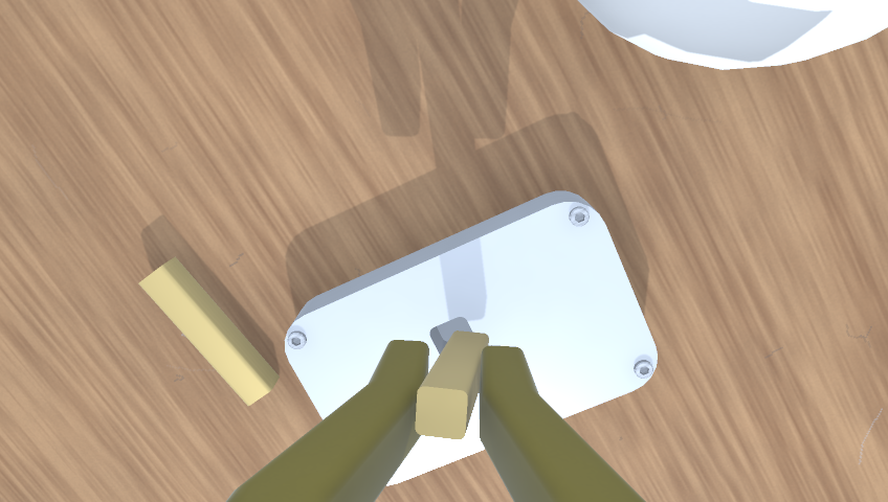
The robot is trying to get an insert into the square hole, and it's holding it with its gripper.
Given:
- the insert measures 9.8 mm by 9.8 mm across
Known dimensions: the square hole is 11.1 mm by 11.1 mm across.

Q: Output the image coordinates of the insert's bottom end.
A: (469, 349)
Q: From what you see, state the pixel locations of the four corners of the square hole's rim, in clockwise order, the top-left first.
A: (427, 330), (464, 314), (480, 348), (444, 363)
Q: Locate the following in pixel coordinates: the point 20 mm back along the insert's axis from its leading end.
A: (459, 371)
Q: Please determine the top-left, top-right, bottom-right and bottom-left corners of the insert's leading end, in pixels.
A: (452, 330), (489, 333), (486, 369), (450, 366)
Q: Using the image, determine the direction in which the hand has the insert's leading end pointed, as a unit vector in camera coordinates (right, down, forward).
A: [0.15, -0.10, 0.98]
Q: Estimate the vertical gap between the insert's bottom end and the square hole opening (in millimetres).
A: 6.9
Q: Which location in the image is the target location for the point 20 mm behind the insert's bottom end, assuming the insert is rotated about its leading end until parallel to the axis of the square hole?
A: (470, 386)
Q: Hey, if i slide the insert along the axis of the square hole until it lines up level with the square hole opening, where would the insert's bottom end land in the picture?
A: (469, 339)
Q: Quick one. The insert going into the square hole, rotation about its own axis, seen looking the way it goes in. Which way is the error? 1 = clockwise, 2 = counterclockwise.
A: 1
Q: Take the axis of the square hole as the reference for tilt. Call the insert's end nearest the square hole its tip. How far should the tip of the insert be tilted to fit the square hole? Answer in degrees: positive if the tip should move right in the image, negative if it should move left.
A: -7.4°
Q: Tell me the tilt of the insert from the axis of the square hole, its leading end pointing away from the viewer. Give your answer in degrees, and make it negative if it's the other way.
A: 10.1
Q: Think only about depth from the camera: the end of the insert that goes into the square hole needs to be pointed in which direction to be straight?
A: Toward the camera
